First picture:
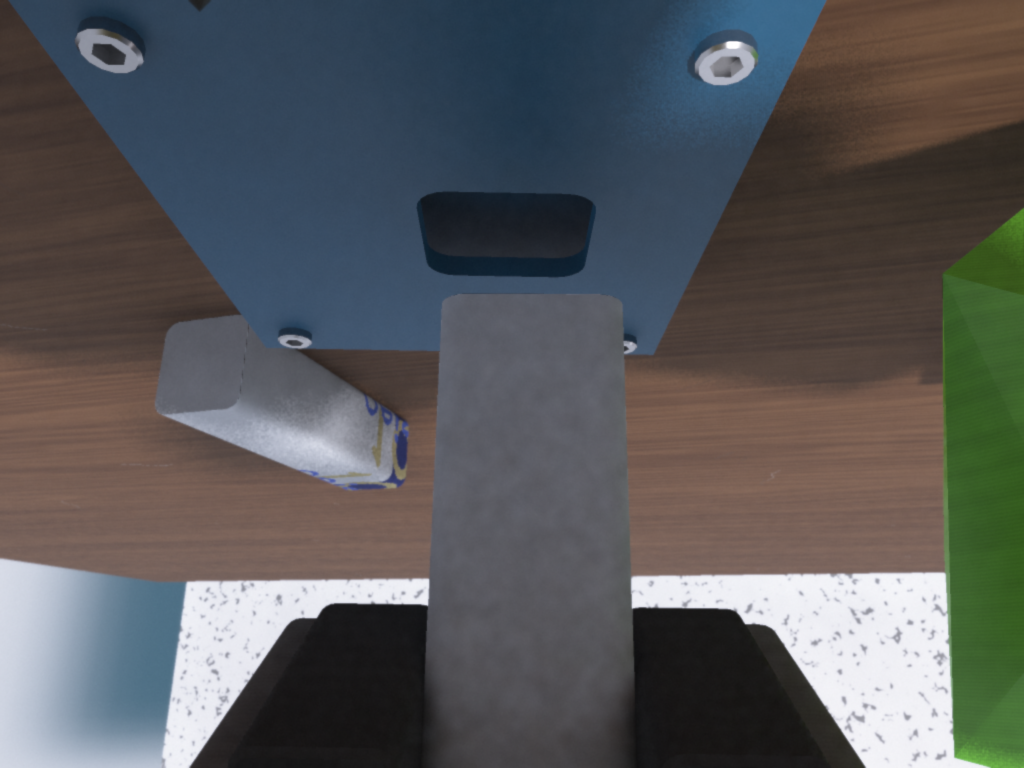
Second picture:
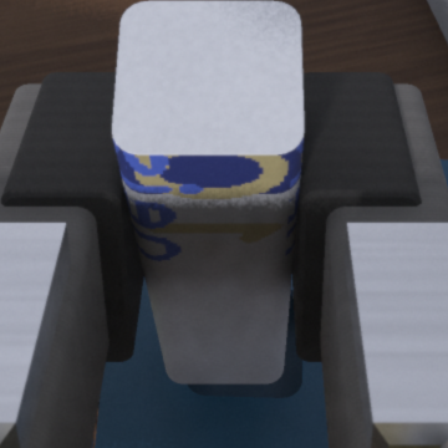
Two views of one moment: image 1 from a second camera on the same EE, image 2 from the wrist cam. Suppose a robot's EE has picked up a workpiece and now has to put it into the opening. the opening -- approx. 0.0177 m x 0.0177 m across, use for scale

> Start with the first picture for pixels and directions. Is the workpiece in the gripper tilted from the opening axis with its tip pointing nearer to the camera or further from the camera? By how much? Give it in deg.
0 degrees

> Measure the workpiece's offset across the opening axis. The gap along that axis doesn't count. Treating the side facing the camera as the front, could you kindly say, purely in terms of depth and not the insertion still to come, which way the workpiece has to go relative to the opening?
Toward the back

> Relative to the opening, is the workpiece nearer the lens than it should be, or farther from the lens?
Nearer

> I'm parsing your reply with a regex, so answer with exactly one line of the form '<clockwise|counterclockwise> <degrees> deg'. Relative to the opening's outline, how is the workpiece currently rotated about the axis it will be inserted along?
counterclockwise 2 deg

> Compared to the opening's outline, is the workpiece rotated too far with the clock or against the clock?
against

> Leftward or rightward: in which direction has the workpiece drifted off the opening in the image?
Rightward

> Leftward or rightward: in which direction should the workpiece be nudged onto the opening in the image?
Leftward

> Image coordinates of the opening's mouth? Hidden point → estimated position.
[506, 238]

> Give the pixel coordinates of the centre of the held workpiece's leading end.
[531, 329]

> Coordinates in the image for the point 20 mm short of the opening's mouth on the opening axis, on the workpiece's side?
[502, 420]

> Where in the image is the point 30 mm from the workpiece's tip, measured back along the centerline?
[529, 650]

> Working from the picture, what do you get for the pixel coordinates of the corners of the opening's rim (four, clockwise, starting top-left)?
[413, 190], [599, 194], [582, 277], [429, 275]

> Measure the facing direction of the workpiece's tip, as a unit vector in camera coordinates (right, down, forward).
[0.01, -0.95, 0.33]

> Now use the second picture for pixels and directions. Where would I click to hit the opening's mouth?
[245, 340]

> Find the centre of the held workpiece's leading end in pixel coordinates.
[225, 327]

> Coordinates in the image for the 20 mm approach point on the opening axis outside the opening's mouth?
[244, 289]

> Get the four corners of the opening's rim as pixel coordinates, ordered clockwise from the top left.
[191, 285], [303, 288], [302, 398], [183, 395]

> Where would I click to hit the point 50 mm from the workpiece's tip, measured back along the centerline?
[214, 148]

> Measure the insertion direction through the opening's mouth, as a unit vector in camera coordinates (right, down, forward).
[0.00, 0.48, 0.87]

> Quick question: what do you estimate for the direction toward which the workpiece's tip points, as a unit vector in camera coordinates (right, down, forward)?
[0.00, 0.48, 0.87]

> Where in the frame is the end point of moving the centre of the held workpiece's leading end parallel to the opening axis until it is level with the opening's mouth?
[227, 354]

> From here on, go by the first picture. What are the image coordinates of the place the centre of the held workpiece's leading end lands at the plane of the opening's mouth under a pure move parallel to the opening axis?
[532, 228]

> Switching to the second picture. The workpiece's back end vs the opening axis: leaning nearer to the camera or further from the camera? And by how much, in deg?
0 degrees

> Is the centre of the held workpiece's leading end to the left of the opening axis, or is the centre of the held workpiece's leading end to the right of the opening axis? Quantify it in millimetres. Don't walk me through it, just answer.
left, 3 mm
